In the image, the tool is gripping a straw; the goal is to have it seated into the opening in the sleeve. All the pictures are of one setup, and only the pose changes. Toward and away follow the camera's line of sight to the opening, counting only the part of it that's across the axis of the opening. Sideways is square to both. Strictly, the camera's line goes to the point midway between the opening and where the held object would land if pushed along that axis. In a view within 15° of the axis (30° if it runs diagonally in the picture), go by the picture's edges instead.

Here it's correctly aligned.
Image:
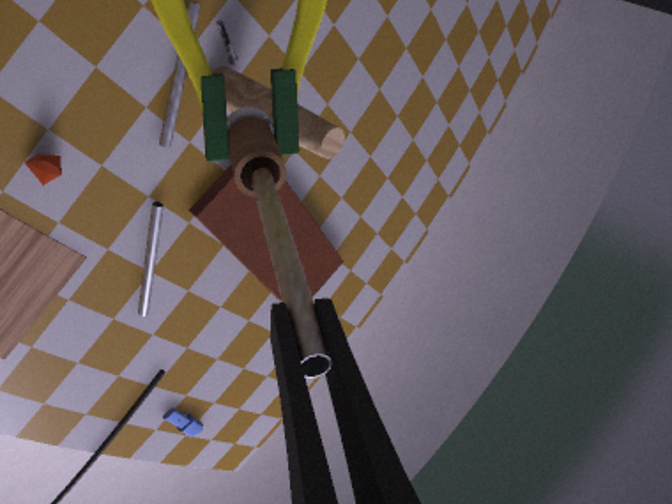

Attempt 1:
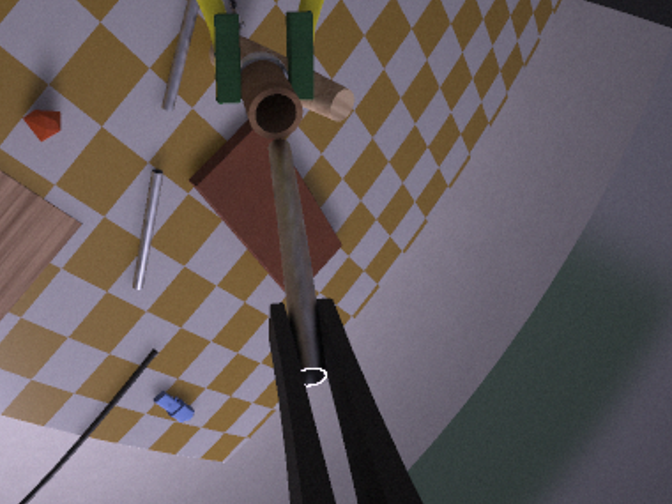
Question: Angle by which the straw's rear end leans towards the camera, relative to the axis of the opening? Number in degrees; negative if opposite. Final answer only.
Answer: -8
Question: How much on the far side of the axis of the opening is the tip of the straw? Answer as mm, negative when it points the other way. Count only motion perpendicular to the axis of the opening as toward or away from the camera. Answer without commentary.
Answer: 10.3
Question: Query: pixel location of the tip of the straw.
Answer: (279, 147)
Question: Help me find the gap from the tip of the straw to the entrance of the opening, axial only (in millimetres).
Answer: 2.7 mm

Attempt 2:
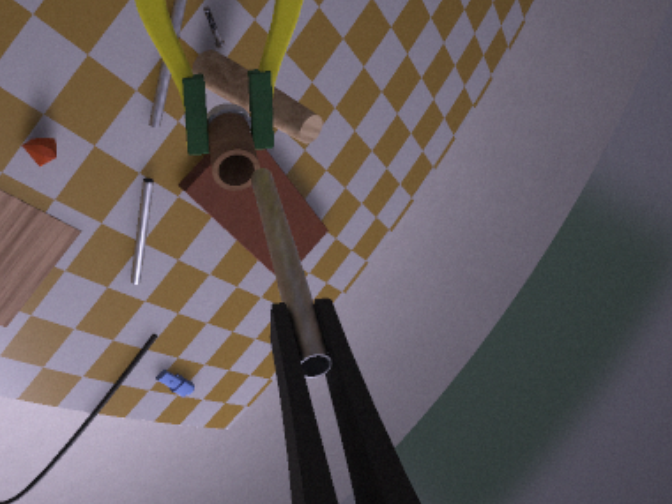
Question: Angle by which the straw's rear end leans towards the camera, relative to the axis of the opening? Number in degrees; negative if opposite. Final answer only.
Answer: 4
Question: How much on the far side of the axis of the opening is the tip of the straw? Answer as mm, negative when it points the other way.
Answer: -7.7
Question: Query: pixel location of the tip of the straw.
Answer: (261, 177)
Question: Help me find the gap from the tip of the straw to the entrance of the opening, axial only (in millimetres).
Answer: 20.5 mm

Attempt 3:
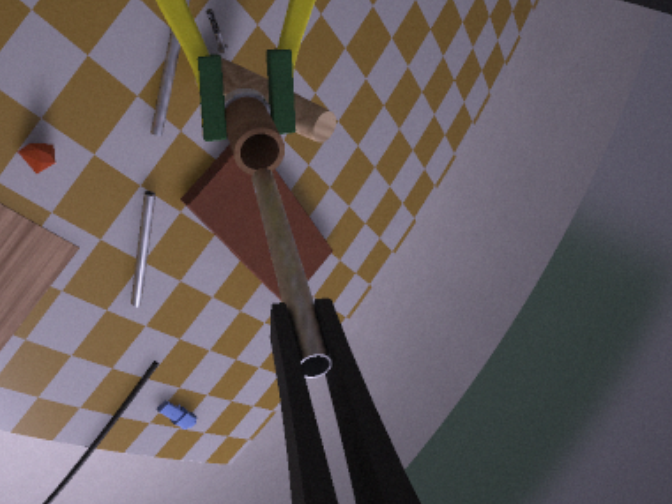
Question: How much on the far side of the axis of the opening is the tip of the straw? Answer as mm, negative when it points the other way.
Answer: 5.5
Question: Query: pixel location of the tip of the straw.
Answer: (262, 177)
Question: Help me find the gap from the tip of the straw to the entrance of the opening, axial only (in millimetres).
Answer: 7.7 mm

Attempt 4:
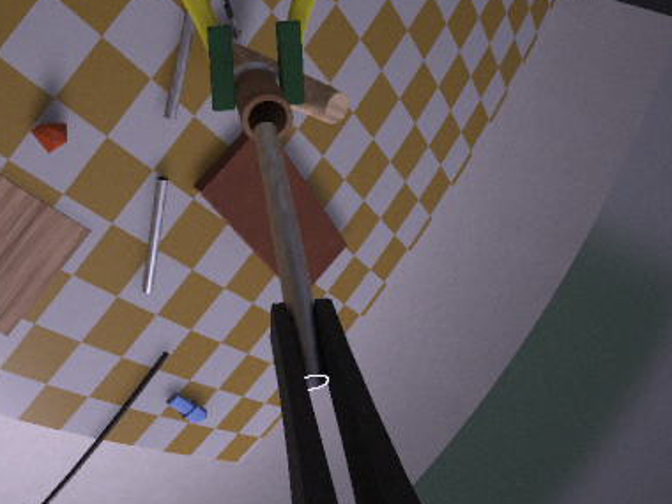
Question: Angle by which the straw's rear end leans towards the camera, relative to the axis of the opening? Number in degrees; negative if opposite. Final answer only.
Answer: -16
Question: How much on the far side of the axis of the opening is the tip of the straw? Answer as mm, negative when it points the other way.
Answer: -2.9
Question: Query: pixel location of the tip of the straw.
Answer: (265, 131)
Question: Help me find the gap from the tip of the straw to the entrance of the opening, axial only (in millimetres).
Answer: 14.6 mm

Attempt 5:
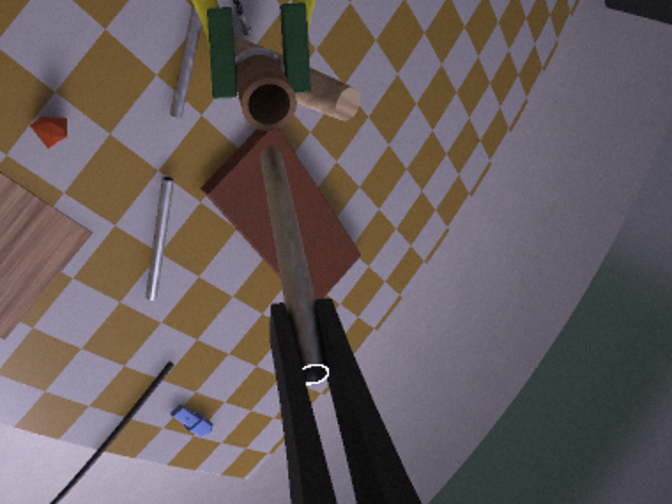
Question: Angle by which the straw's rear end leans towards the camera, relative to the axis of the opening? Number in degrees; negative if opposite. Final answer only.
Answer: -9
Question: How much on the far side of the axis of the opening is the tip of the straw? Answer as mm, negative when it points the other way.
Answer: 16.6
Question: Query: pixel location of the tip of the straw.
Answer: (270, 155)
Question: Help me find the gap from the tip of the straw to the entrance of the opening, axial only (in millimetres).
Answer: 0.8 mm

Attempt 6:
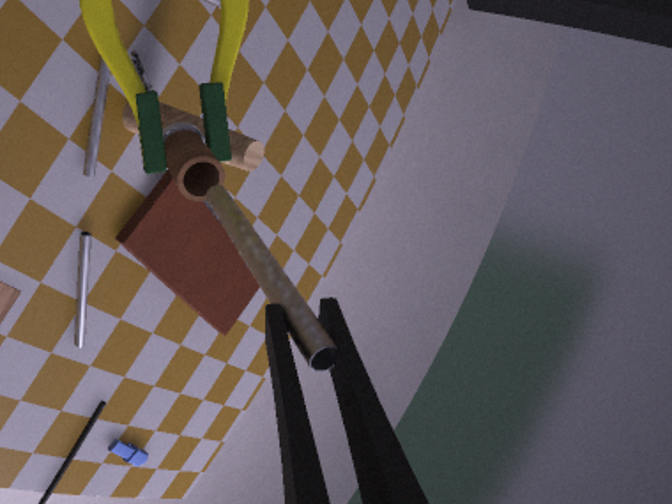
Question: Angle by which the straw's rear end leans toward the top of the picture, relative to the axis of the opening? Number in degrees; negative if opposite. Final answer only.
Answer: 0
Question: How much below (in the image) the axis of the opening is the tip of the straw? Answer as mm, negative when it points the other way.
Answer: -1.5
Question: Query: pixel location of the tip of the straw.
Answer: (216, 194)
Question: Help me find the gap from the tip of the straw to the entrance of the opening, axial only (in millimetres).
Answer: 17.5 mm

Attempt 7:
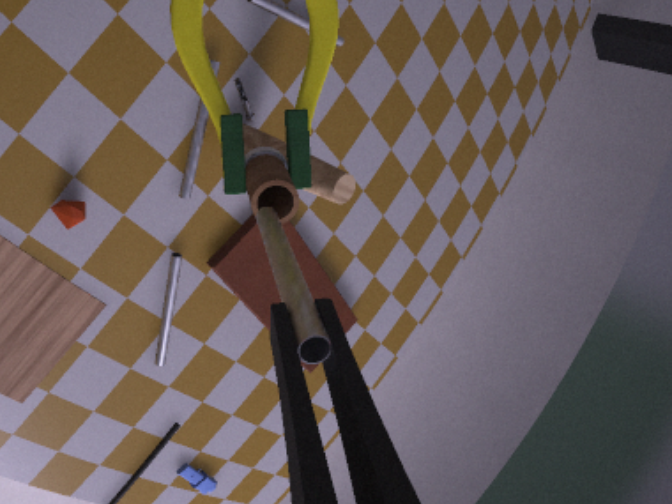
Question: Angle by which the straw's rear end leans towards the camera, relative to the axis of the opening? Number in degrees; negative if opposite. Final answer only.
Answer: 4
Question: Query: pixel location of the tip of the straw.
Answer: (266, 216)
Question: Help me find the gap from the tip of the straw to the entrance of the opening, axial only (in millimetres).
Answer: 12.2 mm
